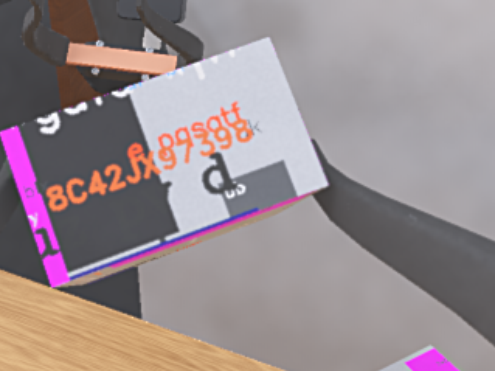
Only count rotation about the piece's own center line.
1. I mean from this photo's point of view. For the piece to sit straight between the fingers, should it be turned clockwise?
Yes
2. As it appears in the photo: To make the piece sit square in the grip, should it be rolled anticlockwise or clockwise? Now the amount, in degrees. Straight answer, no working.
Clockwise, 18.1°
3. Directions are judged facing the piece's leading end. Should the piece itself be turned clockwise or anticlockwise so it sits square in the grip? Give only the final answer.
Anticlockwise
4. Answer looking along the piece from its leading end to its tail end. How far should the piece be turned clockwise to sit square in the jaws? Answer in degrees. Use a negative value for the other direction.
-18.1
